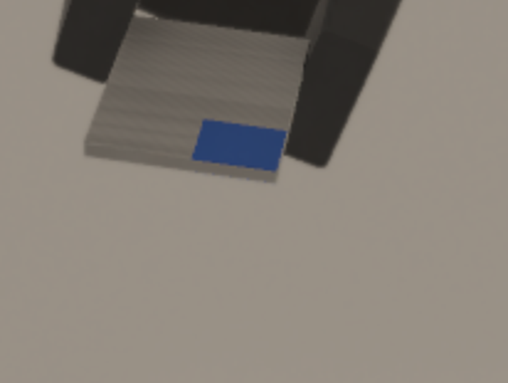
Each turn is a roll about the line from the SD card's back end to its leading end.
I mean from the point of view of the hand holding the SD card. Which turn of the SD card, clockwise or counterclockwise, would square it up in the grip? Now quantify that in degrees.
counterclockwise, 16°

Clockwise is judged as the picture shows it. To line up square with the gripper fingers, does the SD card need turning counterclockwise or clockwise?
clockwise

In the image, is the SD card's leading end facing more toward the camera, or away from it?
toward

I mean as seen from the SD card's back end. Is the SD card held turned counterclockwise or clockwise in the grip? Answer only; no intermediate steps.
clockwise
